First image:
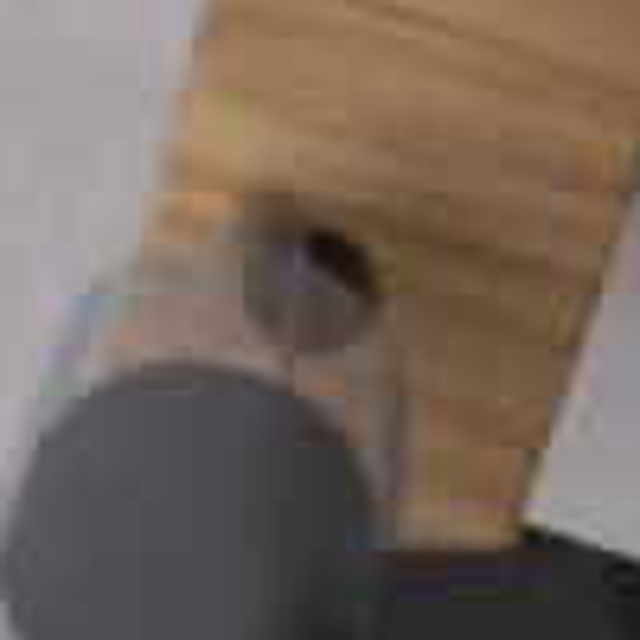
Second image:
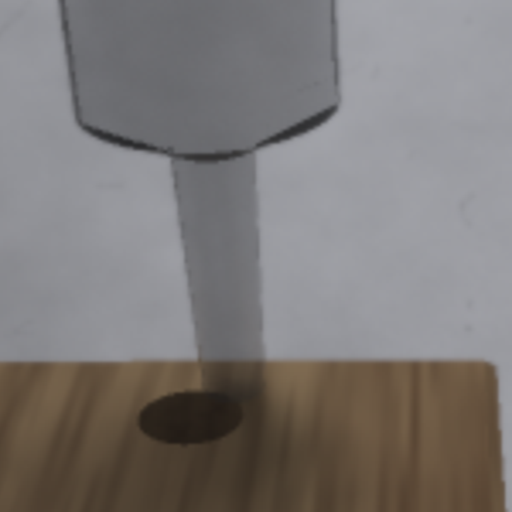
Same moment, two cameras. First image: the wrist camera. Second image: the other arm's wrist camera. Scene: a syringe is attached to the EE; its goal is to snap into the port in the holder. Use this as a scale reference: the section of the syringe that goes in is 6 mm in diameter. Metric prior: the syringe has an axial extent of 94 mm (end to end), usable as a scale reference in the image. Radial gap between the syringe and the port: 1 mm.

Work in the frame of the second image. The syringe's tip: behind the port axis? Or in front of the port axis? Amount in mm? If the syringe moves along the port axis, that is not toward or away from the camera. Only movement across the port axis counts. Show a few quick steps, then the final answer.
The second image: tip at (234, 387), port at (190, 417)
The first image: tip at (265, 231), port at (309, 291)
Let g be the gap along the axis, d the offset away from the second image's camera, and s the offset to the right in the second image
s ≈ 3.5 mm
In the second image it looks 2.0 mm out along the axis: 0.86 g + 0.5 d - 0.01 s = 2.0
In the first image it looks -2.9 mm across the axis (right is positive): -1.0 d - 0.02 s = -2.9
Solving: g = 0.7 mm, d = 2.8 mm
Final answer: behind, 2.8 mm
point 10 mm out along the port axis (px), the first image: (297, 367)
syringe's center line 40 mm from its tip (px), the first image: (185, 589)
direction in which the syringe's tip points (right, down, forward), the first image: [0.00, -0.52, 0.85]
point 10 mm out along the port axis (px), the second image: (179, 296)
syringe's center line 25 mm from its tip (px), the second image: (204, 64)
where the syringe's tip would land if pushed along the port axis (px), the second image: (234, 395)
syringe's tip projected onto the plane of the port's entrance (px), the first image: (266, 226)
